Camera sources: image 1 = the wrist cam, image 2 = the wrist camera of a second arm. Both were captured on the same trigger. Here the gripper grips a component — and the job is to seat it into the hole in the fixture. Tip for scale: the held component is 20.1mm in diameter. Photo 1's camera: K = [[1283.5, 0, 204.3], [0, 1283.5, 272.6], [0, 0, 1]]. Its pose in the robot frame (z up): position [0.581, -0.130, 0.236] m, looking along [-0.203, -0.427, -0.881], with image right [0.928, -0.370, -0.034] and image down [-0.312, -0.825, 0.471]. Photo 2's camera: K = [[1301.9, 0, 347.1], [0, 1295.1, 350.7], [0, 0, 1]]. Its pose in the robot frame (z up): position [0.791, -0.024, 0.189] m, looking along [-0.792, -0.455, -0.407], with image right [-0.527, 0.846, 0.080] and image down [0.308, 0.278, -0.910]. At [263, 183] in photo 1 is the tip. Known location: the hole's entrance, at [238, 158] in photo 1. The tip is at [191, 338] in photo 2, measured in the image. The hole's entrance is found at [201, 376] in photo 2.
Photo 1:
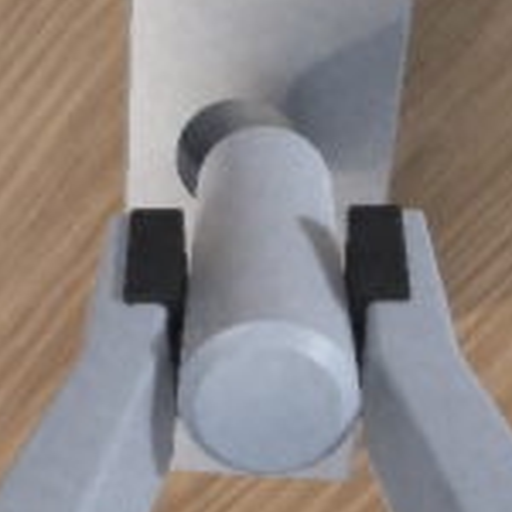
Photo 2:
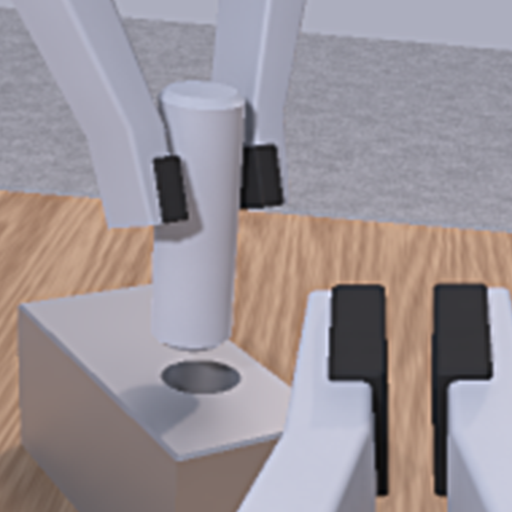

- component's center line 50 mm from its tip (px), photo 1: [267, 349]
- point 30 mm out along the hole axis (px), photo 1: [236, 241]
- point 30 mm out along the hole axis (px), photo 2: [205, 267]
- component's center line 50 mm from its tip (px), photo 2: [199, 144]
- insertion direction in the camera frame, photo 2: [-0.08, 0.91, 0.41]
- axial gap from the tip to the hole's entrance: 0.012 m
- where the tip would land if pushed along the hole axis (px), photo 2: [189, 381]
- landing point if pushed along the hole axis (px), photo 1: [263, 153]

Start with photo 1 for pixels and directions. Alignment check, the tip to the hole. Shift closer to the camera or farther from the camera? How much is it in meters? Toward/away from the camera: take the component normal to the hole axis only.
farther, 0.001 m

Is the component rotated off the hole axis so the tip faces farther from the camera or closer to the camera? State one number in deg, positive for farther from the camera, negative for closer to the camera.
1

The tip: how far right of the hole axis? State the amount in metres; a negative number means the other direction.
0.004

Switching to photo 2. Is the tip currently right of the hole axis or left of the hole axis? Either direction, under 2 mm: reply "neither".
left
